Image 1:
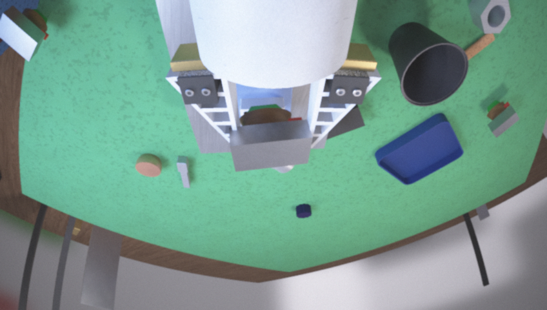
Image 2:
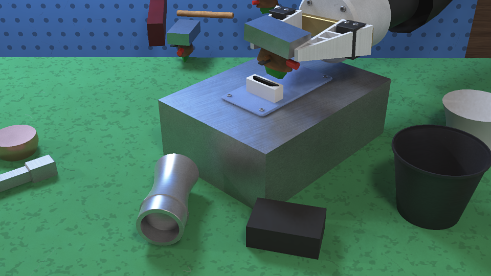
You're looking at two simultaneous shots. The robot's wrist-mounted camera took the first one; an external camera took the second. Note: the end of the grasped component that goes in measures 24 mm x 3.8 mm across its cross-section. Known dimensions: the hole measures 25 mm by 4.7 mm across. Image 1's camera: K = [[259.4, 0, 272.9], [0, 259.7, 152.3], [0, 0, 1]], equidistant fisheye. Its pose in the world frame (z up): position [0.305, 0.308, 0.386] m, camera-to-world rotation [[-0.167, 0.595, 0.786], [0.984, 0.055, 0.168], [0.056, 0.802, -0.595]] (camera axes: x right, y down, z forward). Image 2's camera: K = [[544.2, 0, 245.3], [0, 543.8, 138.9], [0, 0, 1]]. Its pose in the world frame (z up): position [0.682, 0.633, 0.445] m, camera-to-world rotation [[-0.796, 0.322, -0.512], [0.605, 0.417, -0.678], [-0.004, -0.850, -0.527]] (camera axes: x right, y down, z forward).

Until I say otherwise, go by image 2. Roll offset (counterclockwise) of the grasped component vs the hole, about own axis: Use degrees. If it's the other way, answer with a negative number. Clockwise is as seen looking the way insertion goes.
+0.4

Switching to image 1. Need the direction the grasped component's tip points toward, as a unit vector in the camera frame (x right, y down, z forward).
[-0.14, -0.80, 0.58]

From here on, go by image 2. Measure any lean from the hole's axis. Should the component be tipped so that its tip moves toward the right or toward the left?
Its tip should move toward the right.

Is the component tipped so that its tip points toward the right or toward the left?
Its tip points toward the left.

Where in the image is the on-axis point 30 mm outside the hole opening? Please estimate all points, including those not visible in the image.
x=265, y=46

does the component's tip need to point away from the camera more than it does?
no

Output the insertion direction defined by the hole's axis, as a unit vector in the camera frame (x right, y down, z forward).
[0.00, 0.85, 0.53]

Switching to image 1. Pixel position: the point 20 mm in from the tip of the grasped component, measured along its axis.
x=267, y=128

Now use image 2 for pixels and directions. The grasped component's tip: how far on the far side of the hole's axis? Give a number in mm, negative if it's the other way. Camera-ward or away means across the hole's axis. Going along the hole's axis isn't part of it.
+6.7

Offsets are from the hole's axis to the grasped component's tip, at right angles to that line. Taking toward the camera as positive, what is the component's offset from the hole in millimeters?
-6.7 mm

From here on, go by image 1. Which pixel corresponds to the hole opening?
x=262, y=114

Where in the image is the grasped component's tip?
x=263, y=106

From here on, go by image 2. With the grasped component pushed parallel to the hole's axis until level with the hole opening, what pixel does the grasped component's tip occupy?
x=273, y=78

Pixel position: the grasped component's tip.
x=273, y=75

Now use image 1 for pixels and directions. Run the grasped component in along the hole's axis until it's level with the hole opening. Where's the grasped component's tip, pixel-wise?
x=263, y=104

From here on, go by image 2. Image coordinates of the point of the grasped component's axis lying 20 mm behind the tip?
x=275, y=53

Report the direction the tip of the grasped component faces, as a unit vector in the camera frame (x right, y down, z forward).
[-0.05, 0.81, 0.58]

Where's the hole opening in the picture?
x=264, y=81

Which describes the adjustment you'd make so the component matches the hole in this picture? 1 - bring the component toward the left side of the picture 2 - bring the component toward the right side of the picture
1

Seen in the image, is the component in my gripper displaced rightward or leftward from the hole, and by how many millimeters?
Rightward, 6.9 mm

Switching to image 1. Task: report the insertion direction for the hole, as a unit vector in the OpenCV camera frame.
[-0.06, -0.80, 0.59]
